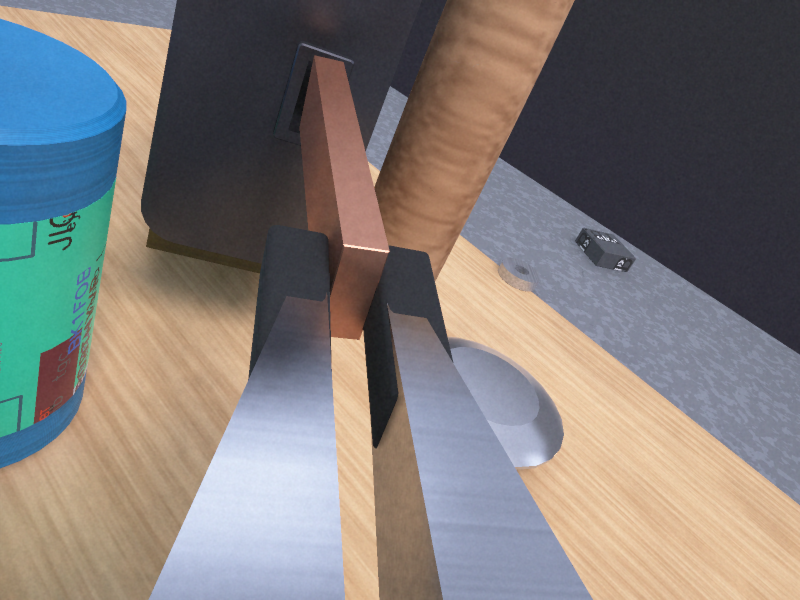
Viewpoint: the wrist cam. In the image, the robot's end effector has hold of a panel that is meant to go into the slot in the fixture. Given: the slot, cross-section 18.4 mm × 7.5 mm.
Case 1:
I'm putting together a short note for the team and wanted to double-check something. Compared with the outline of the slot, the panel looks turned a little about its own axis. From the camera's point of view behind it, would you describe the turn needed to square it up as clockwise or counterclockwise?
Clockwise
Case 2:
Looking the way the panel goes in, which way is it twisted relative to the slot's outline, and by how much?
Counterclockwise, 6°
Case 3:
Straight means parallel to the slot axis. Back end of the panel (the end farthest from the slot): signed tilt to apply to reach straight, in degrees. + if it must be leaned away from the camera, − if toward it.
-4°
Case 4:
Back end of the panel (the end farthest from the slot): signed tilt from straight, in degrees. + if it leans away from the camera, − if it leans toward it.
4°
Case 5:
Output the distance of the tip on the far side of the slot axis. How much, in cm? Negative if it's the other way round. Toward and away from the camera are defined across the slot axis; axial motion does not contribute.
-0.47
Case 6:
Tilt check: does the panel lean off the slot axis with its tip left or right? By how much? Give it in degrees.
Left, 1 degree
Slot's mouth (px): (312, 100)
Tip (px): (320, 95)
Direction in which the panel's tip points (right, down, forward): [-0.14, -0.65, 0.75]
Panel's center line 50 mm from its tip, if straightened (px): (332, 191)
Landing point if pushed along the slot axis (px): (319, 81)
